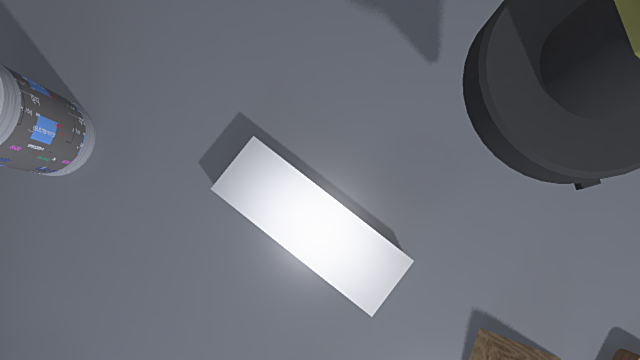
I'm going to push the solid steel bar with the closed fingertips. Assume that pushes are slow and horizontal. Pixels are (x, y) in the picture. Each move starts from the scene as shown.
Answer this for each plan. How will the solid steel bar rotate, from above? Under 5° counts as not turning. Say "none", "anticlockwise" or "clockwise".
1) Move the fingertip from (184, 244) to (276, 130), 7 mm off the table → clockwise
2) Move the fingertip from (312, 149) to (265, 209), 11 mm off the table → anticlockwise
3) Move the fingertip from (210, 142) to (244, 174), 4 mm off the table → none
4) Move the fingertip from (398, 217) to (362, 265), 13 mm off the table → clockwise
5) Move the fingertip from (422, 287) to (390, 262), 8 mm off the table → none
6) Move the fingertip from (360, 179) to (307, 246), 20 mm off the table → clockwise
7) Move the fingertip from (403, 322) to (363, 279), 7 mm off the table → none
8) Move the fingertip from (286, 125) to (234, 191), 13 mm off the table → anticlockwise
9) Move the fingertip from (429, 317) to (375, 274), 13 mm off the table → none
